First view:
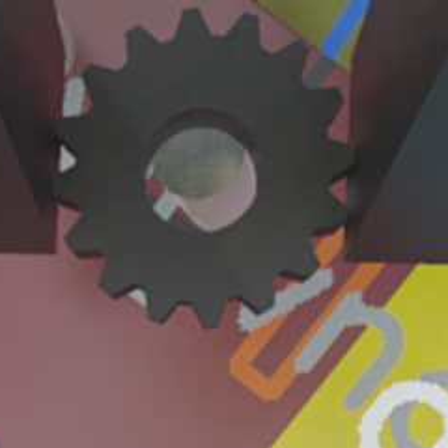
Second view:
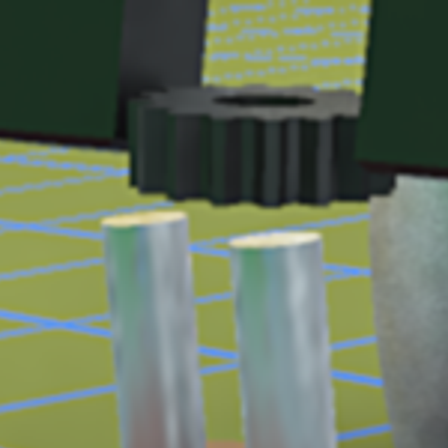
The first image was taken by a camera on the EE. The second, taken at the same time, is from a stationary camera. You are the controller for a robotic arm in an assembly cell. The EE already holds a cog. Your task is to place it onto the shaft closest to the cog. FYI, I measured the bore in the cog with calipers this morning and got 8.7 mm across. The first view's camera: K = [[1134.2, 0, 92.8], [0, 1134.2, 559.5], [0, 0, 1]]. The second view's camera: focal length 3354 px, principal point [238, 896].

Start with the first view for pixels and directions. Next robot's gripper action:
Swing the cog's top 6° left, pivoting on its leading end. Move the cog 1 mm left and 4 mm up in the image. Then guide it straight on.
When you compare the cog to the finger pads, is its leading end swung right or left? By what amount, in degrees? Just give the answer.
0°
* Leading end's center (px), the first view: [200, 185]
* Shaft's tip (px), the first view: [197, 150]
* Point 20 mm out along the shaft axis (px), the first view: [167, 95]
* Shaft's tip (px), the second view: [275, 239]
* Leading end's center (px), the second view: [262, 187]
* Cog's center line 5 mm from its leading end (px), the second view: [263, 126]
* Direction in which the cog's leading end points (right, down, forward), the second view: [-0.01, 0.93, 0.36]
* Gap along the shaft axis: 5 mm
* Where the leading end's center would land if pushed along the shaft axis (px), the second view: [266, 245]
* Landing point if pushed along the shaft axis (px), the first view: [206, 194]
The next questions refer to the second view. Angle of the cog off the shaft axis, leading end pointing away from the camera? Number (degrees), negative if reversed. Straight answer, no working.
2
